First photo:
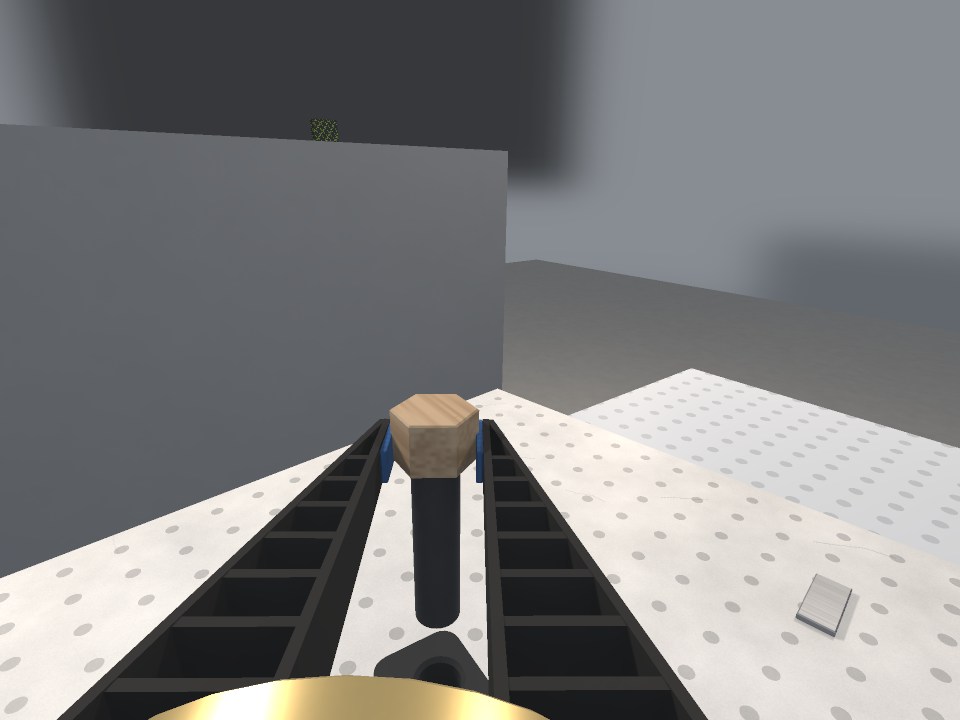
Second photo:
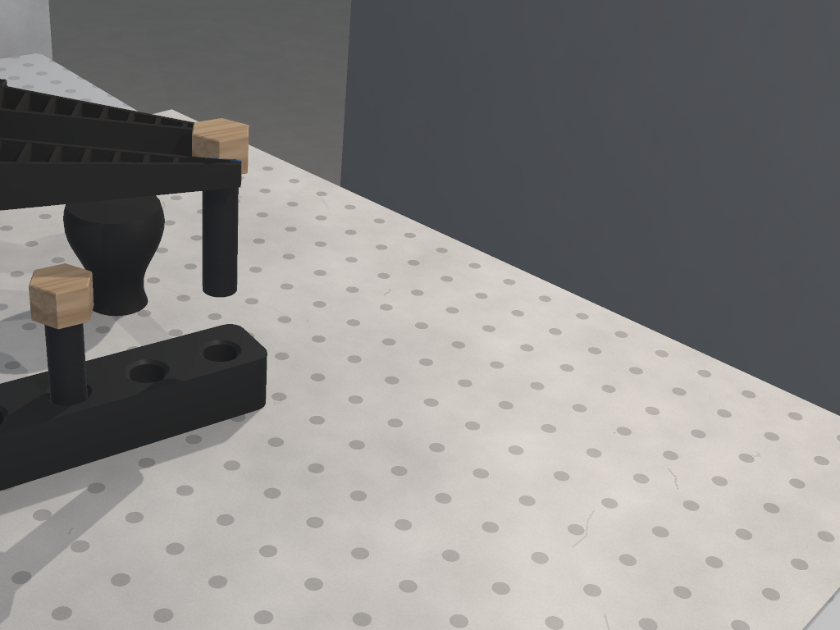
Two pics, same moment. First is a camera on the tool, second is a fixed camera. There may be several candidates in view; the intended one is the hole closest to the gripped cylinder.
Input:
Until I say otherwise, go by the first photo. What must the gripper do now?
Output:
It's lined up and straight, so push it straight in.

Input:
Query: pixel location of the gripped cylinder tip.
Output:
(437, 610)

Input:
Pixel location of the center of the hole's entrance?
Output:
(439, 679)

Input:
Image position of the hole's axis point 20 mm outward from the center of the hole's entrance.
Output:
(438, 637)

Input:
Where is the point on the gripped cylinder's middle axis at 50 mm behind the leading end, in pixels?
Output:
(435, 485)

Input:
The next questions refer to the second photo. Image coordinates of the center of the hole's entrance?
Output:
(220, 350)

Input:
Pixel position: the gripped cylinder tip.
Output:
(219, 288)

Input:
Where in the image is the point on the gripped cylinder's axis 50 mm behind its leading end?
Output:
(220, 187)

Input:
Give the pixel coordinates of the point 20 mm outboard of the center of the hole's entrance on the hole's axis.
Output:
(220, 313)

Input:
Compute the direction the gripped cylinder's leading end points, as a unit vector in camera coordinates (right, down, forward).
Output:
[-0.09, 0.86, 0.50]

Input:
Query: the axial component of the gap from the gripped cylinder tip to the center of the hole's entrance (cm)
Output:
3.3 cm

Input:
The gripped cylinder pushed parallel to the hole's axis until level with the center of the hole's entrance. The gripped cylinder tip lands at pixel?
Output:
(219, 350)

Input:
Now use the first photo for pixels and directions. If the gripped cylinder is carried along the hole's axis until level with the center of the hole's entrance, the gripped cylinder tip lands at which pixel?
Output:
(439, 680)
